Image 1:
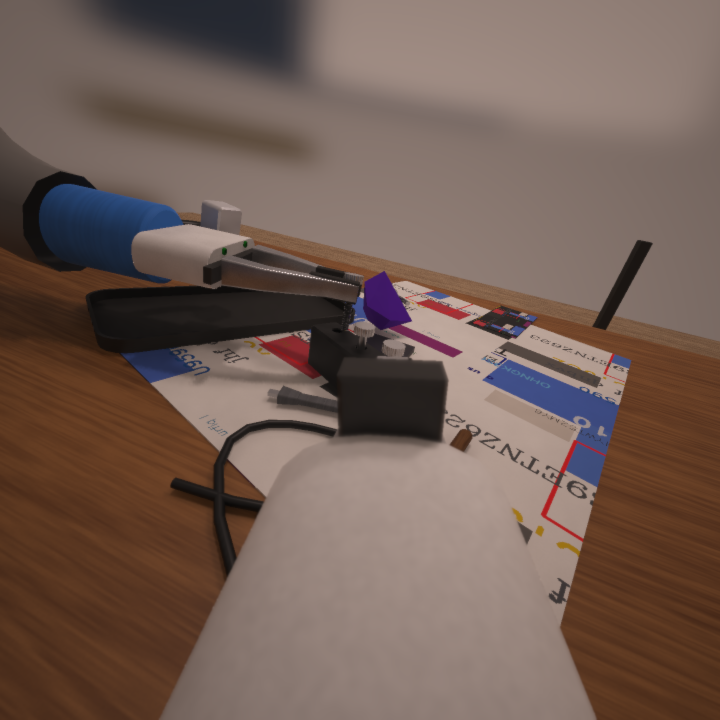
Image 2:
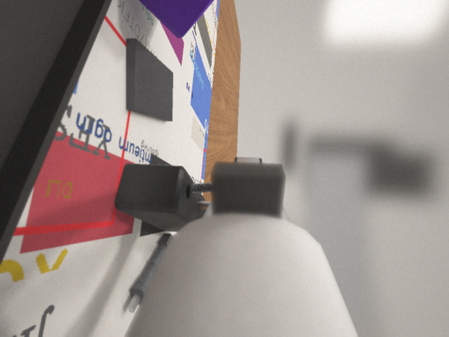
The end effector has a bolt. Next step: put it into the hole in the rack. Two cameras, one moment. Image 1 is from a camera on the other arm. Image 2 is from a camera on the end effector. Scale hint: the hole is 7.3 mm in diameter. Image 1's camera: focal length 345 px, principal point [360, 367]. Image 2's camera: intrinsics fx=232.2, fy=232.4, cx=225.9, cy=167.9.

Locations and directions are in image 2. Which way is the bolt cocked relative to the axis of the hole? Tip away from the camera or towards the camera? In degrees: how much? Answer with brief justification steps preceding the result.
If it were straight, the bolt would be seen about 76° from end-on
It's seen about 72° from end-on
Its tail end leans 76 - 72 = 4° towards the camera, so its tip points away from the camera
Answer: 4° away
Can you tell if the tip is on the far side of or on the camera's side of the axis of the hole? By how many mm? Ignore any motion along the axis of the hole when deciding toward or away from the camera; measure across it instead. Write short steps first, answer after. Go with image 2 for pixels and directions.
Image 2: tip at [193, 188], hole at [188, 192]
Image 1: tip at [344, 330], hole at [337, 330]
Let g be the gap along the axis, d the offset away from image 2's camera, and s the offset downward in image 2
s ≈ -2.3 mm
In image 2 it looks 2.7 mm out along the axis: 0.96 g + 0.27 d = 2.7
In image 1 it looks 5.3 mm across the axis (right is positive): 0.81 d - 0.59 s = 5.3
Solving: g = 1.4 mm, d = 4.9 mm
Answer: 4.9 mm to the far side
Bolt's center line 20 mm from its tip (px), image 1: [348, 304]
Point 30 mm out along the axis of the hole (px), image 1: [342, 292]
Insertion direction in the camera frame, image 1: [-0.16, 0.87, 0.47]
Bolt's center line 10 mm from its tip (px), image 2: [209, 187]
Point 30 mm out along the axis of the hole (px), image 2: [241, 195]
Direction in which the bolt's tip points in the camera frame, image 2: [-0.98, 0.07, 0.16]
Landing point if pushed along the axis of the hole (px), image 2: [191, 188]
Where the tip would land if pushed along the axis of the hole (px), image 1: [344, 331]
